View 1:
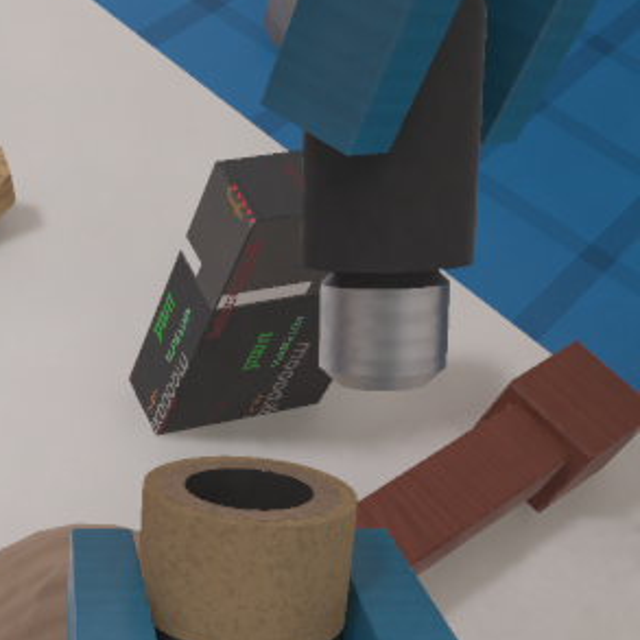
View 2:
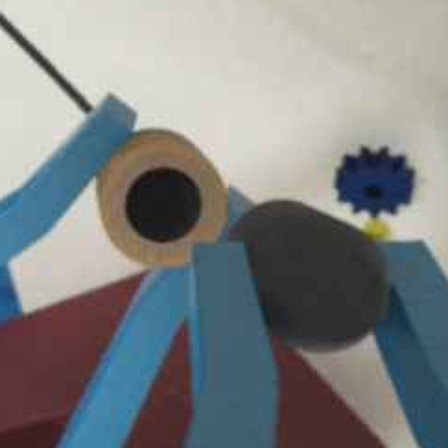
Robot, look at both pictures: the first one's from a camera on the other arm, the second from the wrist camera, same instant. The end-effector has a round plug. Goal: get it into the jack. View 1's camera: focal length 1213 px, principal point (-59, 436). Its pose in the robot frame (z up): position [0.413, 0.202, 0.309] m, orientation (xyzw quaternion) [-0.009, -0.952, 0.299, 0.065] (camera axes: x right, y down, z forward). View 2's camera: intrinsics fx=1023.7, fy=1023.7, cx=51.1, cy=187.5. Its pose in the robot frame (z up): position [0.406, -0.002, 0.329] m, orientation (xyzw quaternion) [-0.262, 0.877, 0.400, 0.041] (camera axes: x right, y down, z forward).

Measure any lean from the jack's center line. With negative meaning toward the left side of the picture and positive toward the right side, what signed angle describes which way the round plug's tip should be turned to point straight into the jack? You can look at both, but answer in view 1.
-4.0°

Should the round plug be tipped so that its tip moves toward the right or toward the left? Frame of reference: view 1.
Its tip should move toward the left.

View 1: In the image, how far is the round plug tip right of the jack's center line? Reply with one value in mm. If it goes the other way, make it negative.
13.6

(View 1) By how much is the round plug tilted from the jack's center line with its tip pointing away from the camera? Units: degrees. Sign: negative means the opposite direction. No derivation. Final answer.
-2.7

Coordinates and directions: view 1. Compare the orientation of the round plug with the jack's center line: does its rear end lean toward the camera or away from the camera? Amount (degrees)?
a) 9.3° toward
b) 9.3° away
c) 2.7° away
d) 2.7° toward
c

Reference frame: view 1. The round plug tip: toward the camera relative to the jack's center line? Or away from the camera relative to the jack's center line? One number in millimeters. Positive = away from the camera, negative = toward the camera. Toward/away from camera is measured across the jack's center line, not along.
11.2
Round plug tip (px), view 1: (381, 382)
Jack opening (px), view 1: (248, 488)
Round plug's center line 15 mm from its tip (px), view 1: (385, 254)
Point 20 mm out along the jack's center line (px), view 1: (261, 318)
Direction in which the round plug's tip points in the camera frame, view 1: [0.05, 0.97, 0.23]
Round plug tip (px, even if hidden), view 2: (264, 243)
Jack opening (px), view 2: (163, 205)
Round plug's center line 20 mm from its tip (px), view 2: (289, 261)
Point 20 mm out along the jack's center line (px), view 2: (174, 227)
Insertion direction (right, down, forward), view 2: [0.01, -0.17, 0.98]
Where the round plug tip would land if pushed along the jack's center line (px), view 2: (253, 230)
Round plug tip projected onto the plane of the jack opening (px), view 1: (371, 470)

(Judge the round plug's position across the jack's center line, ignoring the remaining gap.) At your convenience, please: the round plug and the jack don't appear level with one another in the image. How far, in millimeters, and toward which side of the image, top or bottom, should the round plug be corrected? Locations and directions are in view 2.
Toward the top, 4.8 mm
